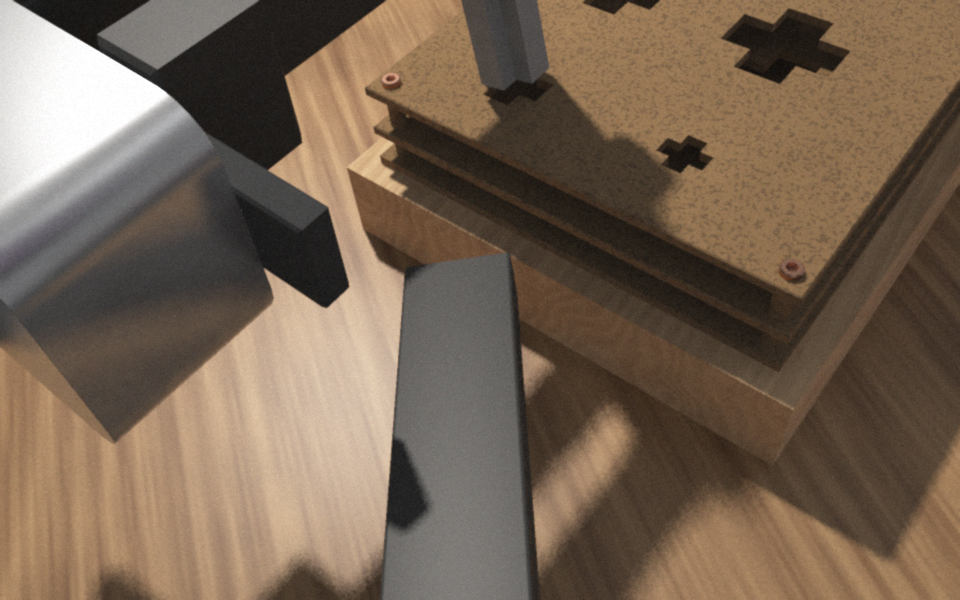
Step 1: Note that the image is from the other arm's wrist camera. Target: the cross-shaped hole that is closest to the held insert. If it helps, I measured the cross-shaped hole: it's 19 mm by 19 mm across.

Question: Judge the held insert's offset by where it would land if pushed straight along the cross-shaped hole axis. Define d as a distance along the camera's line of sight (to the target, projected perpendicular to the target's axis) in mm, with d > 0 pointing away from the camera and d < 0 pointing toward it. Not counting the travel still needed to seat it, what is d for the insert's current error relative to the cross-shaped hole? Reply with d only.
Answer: -0.8

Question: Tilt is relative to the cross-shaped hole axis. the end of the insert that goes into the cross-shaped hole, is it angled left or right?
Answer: right

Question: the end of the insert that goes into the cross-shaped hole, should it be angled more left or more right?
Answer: left

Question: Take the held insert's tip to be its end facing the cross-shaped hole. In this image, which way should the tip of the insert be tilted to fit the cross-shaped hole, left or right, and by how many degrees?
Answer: Left, 8 degrees

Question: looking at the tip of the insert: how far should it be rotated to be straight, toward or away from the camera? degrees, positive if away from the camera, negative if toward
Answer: +7°

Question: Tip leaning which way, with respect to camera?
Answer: Toward the camera.

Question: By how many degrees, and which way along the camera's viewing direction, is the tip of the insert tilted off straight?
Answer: 7° toward the camera
